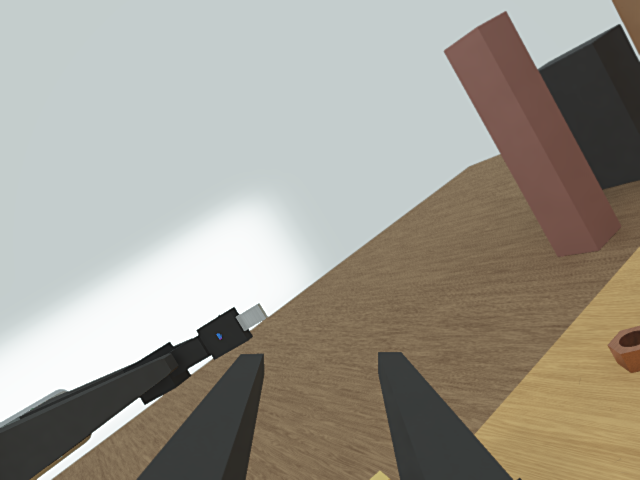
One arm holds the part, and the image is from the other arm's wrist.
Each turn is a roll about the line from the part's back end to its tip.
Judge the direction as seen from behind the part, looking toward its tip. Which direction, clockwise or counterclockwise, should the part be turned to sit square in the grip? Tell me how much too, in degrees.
0°
